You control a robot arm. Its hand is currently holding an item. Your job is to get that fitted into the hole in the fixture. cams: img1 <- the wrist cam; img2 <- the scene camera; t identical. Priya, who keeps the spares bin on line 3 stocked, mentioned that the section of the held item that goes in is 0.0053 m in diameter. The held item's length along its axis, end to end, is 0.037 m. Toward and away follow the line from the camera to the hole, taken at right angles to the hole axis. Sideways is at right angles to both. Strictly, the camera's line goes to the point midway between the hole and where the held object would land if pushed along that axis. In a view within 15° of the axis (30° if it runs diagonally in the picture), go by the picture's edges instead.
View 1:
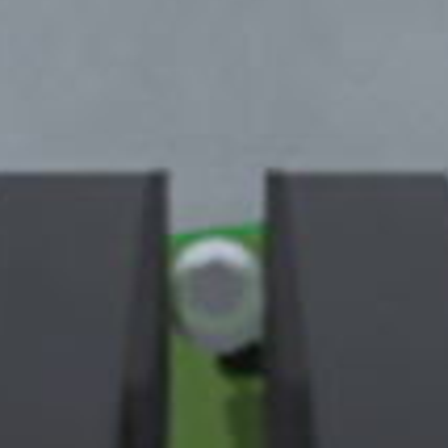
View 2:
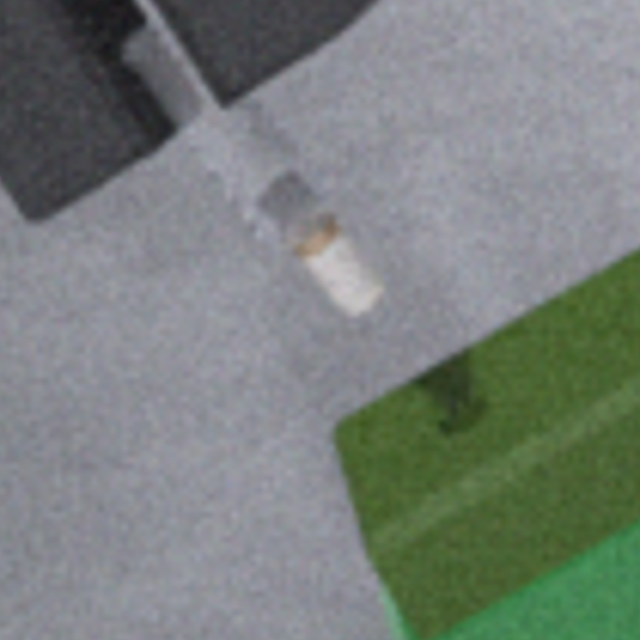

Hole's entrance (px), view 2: (463, 417)
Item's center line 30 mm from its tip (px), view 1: (216, 299)
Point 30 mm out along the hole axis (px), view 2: (325, 197)
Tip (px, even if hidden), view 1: (216, 279)
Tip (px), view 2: (365, 299)
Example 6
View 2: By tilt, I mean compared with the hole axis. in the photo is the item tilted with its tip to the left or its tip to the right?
right
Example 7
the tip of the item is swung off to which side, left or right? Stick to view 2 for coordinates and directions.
right
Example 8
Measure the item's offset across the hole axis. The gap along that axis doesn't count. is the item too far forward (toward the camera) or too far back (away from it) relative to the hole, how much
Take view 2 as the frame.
too far forward, 10.1 mm
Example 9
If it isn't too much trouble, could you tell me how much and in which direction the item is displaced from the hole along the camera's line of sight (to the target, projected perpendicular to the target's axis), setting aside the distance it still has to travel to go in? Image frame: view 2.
10.1 mm toward the camera
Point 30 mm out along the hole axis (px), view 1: (213, 390)
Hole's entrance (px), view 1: (241, 360)
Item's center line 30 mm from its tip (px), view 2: (193, 84)
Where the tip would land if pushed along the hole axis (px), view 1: (237, 270)
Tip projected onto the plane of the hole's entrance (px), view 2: (470, 465)
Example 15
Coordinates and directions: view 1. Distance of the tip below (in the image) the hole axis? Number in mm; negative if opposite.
-10.3
